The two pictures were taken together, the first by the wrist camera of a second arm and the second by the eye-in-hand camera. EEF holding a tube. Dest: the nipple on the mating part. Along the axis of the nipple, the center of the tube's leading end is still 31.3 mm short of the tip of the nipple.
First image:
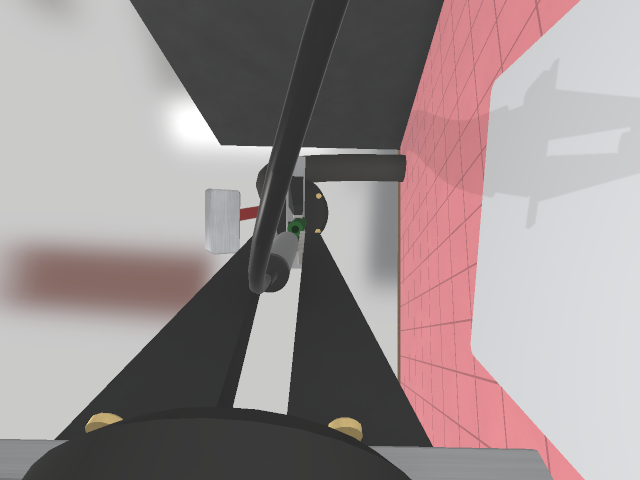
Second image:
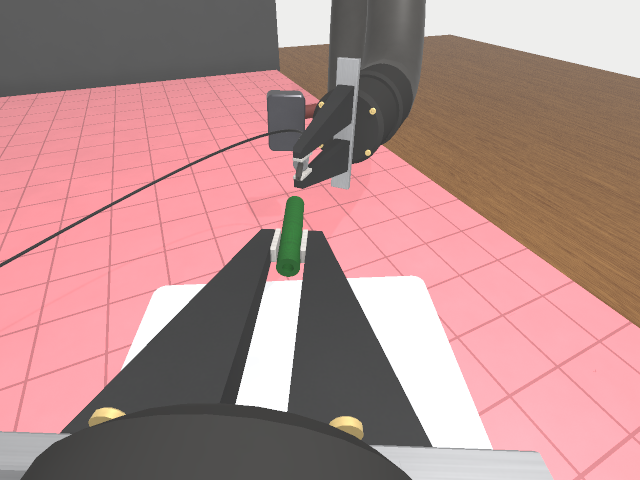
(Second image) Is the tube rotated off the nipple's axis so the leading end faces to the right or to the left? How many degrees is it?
left, 2°
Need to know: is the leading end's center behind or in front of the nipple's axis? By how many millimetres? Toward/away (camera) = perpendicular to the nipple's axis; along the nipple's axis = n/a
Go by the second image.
in front, 0.6 mm
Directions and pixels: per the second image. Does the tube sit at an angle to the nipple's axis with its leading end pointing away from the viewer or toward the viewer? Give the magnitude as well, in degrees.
0°
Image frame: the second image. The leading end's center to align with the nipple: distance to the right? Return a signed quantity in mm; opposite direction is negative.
-1.0
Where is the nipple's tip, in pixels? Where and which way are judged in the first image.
(291, 235)
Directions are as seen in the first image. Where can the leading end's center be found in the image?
(295, 229)
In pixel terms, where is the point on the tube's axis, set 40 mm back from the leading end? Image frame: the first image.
(299, 223)
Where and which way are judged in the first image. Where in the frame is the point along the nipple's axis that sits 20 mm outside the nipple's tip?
(294, 230)
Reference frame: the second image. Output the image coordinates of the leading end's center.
(295, 203)
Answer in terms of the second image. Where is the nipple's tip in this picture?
(297, 178)
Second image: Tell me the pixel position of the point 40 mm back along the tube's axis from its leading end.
(289, 252)
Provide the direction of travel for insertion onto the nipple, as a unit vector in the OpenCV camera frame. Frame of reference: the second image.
[0.02, -0.58, 0.81]
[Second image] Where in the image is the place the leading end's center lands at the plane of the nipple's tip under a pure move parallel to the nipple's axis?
(299, 177)
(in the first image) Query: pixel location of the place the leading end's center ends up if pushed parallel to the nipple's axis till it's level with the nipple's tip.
(290, 237)
